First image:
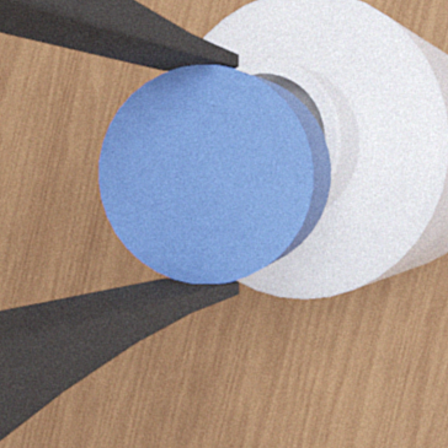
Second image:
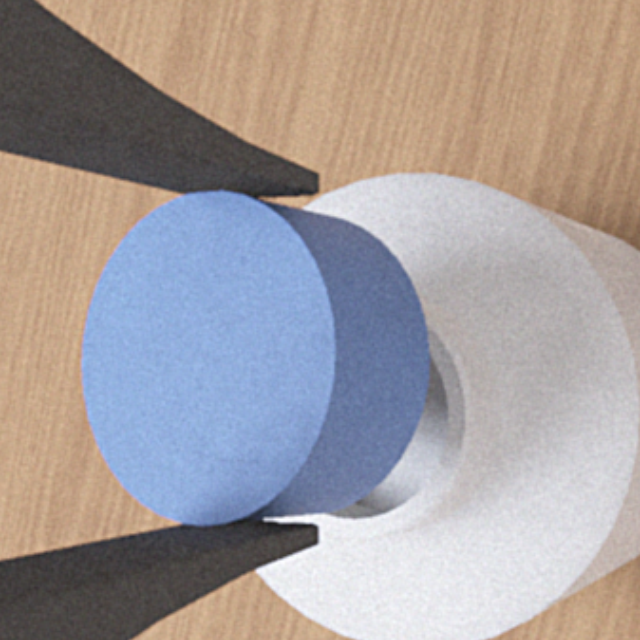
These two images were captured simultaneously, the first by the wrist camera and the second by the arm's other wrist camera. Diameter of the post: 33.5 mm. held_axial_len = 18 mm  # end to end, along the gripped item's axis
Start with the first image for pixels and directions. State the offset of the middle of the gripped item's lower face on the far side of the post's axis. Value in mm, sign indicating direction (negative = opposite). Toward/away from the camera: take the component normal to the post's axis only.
-1
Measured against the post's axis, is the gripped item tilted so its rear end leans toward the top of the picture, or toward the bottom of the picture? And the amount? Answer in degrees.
1.3° down
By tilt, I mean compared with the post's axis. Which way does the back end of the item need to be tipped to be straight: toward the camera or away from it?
The back end needs to be tipped away from the camera.
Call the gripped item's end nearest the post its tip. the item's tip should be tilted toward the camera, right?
yes
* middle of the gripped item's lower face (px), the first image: (234, 172)
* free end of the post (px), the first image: (262, 140)
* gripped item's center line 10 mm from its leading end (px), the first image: (219, 173)
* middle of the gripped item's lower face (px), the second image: (305, 364)
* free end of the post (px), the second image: (351, 415)
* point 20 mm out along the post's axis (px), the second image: (275, 420)
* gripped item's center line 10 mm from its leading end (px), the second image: (249, 360)
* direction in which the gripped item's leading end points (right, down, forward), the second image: [0.47, 0.04, 0.88]
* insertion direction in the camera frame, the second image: [0.28, 0.00, 0.96]
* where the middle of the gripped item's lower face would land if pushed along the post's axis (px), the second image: (349, 364)
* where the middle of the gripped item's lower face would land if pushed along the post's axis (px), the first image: (263, 173)
